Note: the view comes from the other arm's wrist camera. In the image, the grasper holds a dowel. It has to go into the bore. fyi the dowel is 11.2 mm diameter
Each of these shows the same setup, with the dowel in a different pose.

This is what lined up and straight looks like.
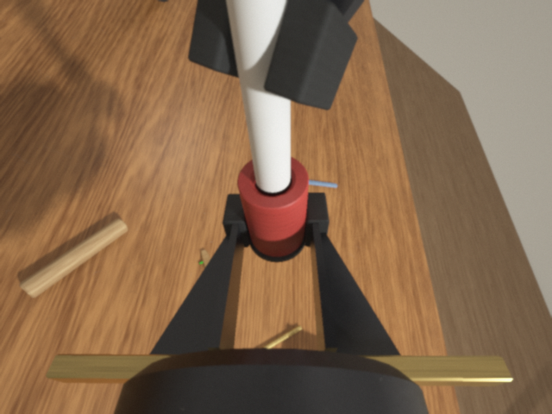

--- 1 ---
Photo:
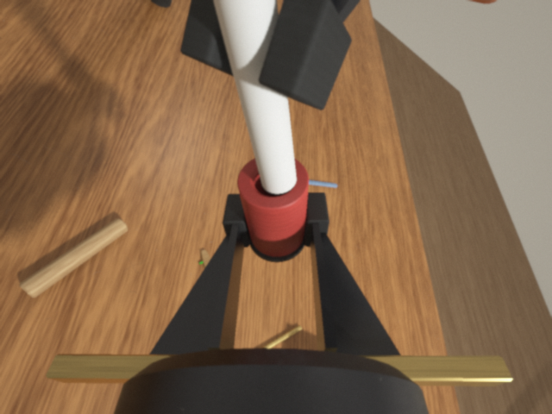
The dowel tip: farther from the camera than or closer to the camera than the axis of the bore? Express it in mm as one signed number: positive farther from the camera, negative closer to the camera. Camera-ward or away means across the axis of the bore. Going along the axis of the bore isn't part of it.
-1

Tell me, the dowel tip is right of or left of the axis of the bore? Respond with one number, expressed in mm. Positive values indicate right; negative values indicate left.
2
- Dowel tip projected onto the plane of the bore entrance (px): (278, 181)

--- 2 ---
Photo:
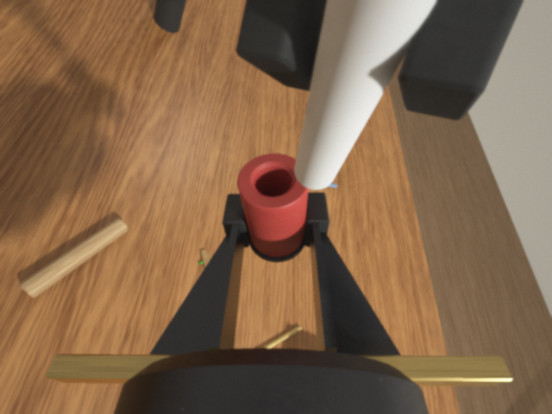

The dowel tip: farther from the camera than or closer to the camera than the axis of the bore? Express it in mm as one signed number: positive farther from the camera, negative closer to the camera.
-7

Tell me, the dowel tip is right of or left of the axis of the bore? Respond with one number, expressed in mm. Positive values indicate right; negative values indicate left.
12
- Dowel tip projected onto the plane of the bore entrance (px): (311, 197)

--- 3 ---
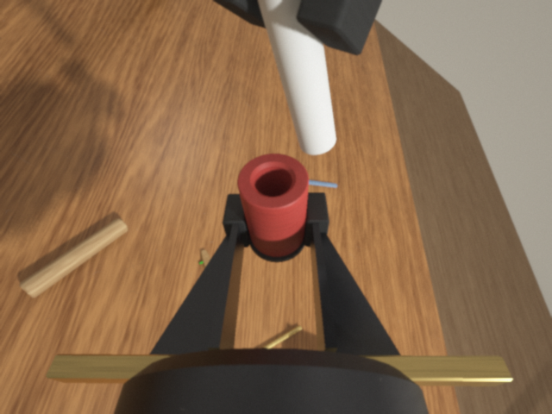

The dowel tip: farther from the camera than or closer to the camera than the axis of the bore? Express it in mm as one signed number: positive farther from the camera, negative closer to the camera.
7

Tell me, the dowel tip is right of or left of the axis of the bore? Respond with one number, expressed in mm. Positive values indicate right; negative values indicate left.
14
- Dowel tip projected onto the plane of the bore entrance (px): (314, 163)

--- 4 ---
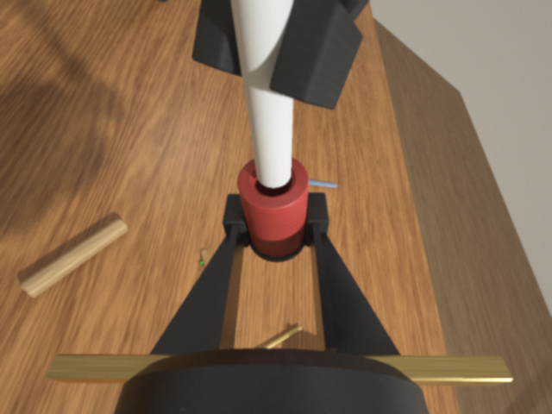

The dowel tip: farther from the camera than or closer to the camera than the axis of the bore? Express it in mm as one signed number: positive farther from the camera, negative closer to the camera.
2

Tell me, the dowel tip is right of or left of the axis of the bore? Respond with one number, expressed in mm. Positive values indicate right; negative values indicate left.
0
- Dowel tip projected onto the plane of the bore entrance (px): (273, 174)

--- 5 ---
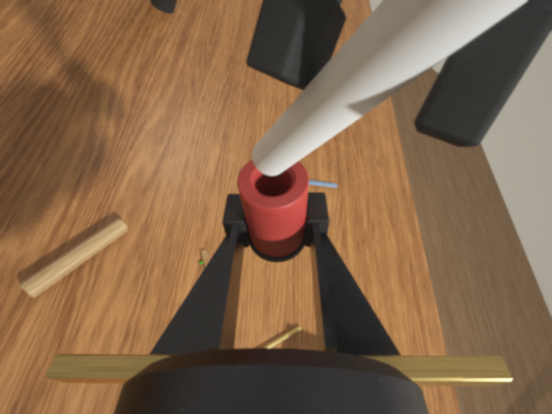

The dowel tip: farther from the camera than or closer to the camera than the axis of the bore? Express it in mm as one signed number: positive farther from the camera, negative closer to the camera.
0

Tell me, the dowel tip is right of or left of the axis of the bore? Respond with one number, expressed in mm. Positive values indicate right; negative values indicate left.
0
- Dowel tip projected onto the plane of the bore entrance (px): (271, 178)

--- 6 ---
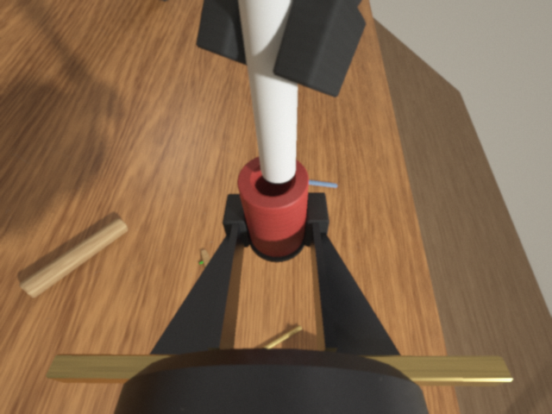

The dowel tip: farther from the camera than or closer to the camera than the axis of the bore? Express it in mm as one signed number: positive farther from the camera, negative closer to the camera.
2

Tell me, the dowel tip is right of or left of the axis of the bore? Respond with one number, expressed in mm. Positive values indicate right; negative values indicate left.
2
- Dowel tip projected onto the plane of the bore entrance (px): (278, 172)

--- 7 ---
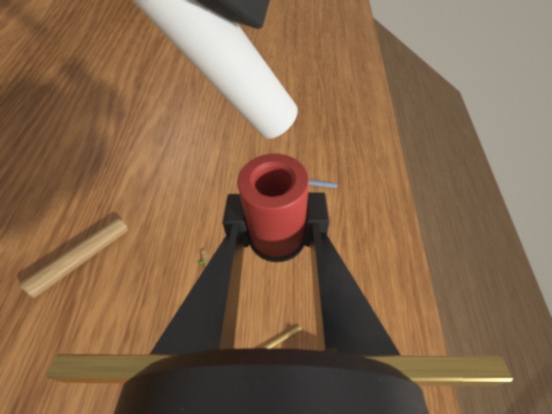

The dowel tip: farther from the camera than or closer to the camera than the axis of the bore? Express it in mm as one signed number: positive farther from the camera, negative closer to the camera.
-2

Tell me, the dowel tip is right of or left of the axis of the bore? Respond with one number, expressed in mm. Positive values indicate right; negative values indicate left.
2
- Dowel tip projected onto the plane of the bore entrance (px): (280, 182)
